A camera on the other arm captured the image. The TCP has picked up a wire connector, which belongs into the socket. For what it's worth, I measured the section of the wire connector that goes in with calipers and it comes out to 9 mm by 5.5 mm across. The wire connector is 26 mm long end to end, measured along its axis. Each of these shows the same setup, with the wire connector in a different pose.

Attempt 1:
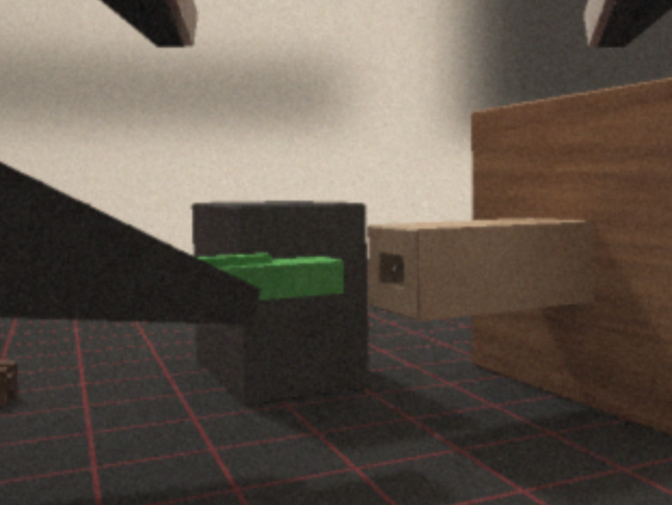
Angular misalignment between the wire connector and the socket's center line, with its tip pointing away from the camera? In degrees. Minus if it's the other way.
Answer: 0
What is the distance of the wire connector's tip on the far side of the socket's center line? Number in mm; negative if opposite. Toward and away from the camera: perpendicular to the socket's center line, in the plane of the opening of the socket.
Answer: 0.0
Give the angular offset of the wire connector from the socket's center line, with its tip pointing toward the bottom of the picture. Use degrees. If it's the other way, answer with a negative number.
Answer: 0
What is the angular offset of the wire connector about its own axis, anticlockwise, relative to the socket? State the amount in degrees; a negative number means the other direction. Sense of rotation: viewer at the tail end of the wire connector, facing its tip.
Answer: 0
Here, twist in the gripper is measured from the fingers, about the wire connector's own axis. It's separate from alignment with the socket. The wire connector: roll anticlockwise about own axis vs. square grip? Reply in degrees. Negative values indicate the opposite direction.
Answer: 0
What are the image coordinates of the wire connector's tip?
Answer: [334, 274]

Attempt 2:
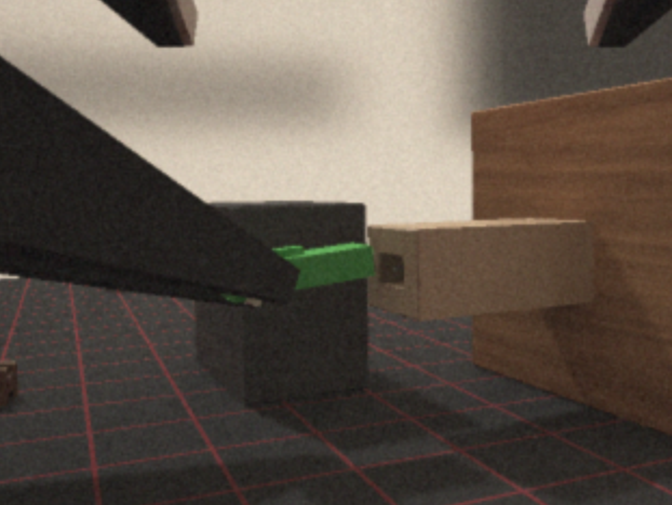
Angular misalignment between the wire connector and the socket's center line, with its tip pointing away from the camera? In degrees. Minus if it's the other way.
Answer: -4
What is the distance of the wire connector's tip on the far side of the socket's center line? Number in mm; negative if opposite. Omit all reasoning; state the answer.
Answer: 4.0
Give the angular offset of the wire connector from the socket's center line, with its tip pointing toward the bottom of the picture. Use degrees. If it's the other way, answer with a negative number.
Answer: -5
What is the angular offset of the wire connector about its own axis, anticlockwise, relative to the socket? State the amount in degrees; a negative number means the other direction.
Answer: 1
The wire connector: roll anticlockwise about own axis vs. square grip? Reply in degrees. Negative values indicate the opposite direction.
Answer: -9
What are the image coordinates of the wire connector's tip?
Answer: [364, 258]

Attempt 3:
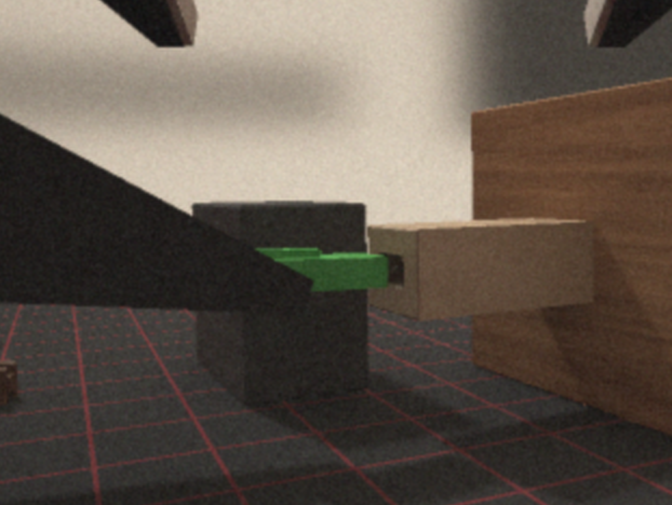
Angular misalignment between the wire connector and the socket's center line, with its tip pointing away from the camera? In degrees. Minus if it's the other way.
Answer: 2
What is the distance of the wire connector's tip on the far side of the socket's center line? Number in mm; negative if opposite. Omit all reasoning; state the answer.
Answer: 1.8
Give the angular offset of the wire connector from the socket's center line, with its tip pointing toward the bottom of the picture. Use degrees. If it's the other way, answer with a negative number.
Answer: 2
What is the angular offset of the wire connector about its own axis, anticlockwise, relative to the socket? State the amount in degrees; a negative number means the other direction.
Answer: 0
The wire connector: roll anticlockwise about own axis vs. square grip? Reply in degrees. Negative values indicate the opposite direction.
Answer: 0
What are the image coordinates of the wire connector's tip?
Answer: [376, 269]

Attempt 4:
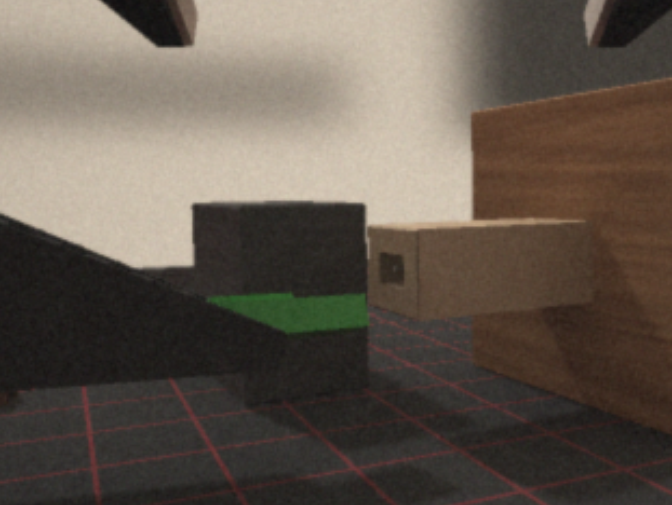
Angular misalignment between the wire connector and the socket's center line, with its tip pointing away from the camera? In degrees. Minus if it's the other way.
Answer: 5
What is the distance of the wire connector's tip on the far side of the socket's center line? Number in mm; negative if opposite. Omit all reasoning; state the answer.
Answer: -2.2
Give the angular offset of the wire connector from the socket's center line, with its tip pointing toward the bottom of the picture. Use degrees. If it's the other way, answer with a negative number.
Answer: 1
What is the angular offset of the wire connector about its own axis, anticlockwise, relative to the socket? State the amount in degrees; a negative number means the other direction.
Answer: 18
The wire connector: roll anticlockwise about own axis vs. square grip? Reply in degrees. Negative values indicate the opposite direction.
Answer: 18
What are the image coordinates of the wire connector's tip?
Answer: [355, 314]

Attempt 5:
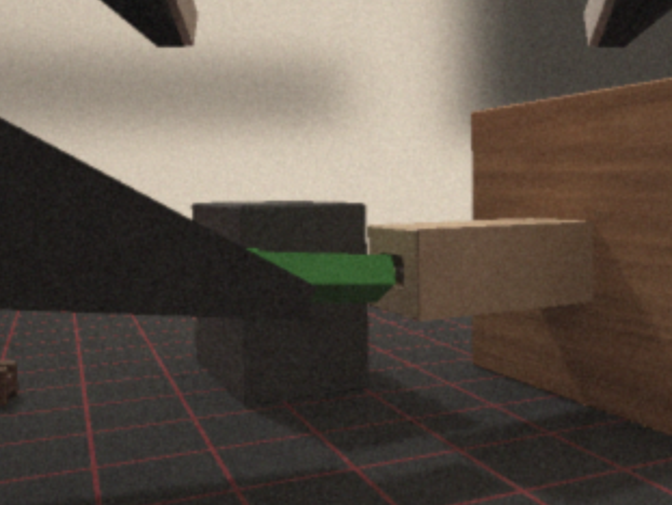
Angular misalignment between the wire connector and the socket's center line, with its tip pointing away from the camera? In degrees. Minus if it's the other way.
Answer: -2
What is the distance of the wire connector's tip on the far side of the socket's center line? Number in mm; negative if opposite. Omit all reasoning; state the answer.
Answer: -2.1
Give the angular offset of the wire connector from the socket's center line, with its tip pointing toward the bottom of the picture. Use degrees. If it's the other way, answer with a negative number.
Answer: 5
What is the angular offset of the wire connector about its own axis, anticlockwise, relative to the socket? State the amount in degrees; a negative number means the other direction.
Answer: 29
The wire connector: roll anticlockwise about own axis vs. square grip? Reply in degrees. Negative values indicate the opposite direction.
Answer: 29
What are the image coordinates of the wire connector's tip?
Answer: [384, 279]
